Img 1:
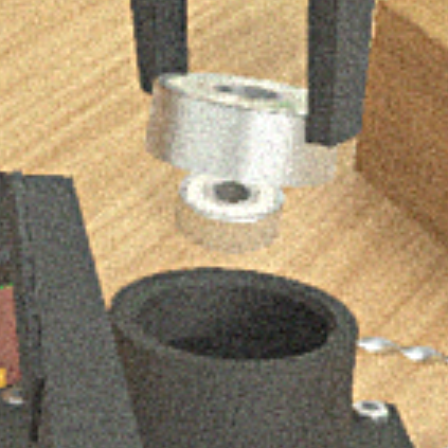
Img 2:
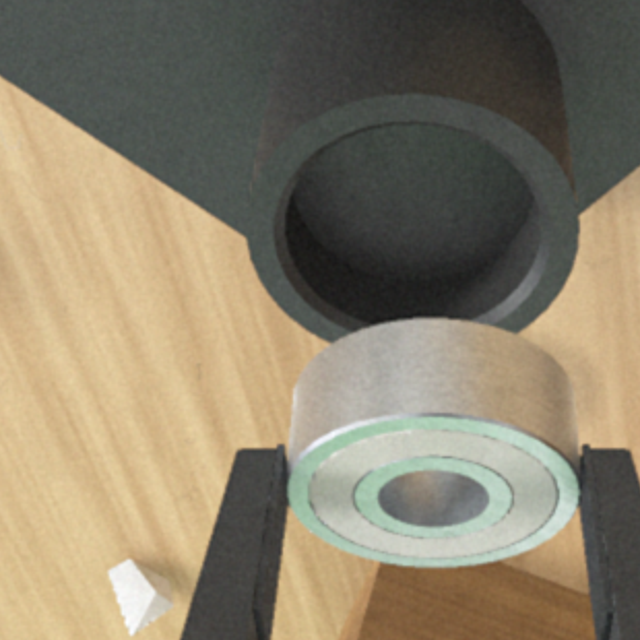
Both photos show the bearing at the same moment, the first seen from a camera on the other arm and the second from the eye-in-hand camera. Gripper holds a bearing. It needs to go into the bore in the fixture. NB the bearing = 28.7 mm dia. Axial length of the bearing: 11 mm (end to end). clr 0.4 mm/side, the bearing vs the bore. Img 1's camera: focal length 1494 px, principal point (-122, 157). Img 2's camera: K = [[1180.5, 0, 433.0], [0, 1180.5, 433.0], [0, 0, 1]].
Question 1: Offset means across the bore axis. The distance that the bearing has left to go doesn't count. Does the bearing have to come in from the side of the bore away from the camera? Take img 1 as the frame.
Yes
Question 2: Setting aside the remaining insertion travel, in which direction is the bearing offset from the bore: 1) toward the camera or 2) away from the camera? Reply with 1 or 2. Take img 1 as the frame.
2
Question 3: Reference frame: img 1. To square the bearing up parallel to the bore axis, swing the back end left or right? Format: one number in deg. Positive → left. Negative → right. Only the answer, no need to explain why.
+5.9
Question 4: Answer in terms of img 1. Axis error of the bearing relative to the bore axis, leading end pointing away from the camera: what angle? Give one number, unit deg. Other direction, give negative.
-6.4
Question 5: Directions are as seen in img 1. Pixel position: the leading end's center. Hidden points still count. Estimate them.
(237, 160)
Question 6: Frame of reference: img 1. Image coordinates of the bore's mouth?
(231, 315)
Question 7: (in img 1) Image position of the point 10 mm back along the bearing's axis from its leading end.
(248, 97)
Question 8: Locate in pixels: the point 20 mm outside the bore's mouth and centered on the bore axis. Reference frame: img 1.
(239, 195)
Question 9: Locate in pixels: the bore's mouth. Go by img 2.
(412, 242)
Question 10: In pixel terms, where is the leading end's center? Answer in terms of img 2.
(434, 408)
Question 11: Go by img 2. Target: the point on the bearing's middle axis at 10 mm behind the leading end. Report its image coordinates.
(433, 492)
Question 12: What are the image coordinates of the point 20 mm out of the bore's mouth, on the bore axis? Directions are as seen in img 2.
(409, 363)
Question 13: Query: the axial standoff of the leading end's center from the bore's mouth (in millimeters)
24.5
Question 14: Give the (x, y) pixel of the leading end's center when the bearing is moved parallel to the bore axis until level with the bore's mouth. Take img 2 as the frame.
(435, 256)
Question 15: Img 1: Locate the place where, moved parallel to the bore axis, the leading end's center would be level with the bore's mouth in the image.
(227, 306)
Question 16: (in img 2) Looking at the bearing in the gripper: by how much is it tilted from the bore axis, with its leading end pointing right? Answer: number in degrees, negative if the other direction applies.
+0.2
